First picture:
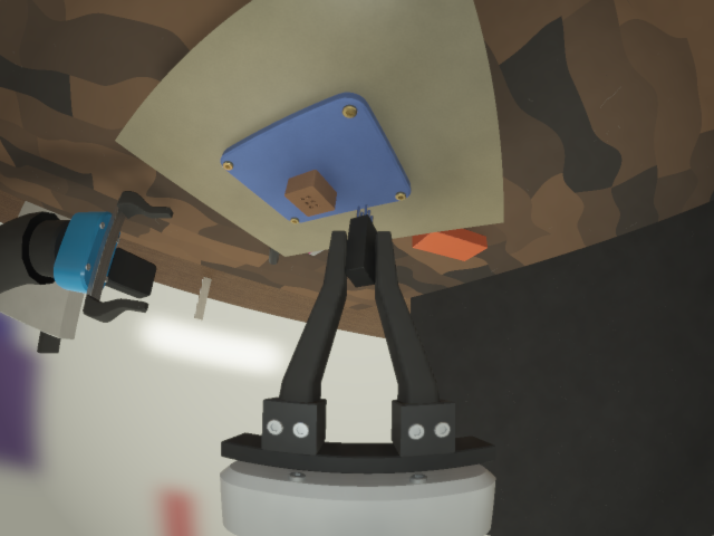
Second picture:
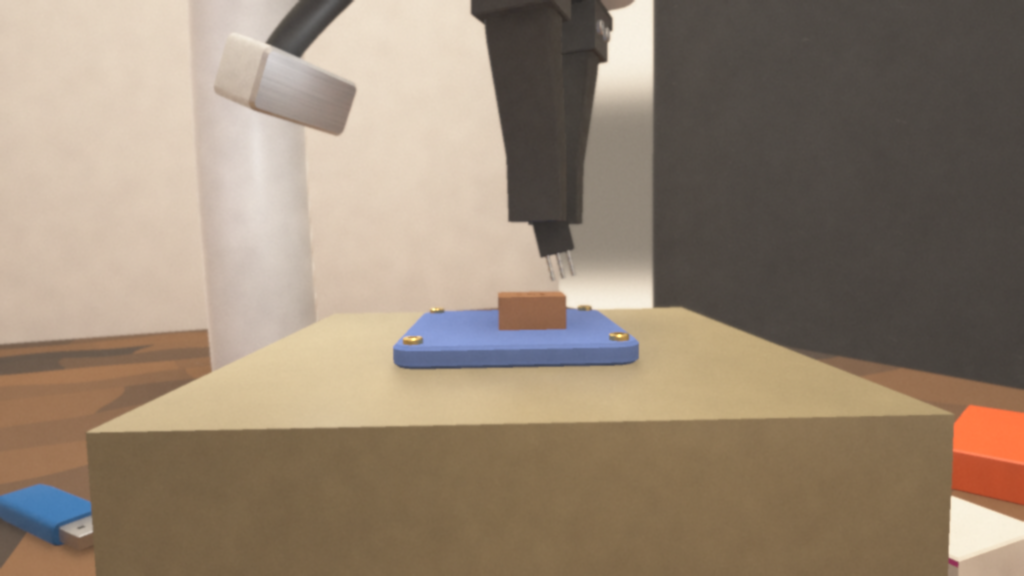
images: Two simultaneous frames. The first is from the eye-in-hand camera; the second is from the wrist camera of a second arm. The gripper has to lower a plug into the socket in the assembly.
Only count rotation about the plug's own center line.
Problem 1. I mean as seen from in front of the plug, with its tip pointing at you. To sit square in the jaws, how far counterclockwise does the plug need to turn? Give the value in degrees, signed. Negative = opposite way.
23.0
